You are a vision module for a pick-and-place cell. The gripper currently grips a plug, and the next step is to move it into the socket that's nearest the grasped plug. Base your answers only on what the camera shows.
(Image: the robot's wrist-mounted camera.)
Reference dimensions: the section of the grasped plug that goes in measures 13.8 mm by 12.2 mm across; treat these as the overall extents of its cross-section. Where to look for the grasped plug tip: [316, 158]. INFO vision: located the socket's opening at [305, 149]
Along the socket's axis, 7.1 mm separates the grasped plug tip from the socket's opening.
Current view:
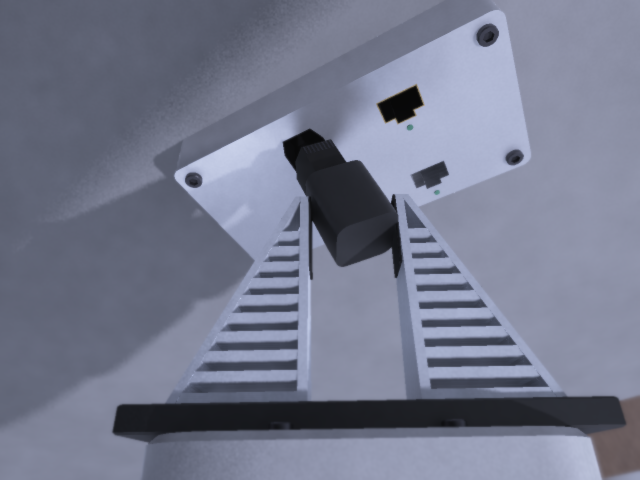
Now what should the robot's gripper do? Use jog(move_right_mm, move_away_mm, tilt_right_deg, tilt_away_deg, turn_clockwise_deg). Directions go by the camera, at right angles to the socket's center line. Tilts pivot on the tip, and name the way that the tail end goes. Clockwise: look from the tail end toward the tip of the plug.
jog(-3.1, 1.4, -18, -6, -25)
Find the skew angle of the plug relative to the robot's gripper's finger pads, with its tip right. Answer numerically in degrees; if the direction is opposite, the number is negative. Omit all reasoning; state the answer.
-22
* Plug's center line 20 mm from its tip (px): [342, 201]
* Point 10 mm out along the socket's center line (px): [307, 168]
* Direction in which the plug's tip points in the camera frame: [-0.38, -0.73, 0.57]
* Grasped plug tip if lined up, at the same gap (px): [306, 162]
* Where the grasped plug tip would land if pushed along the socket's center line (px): [314, 144]
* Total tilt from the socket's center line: 19 deg
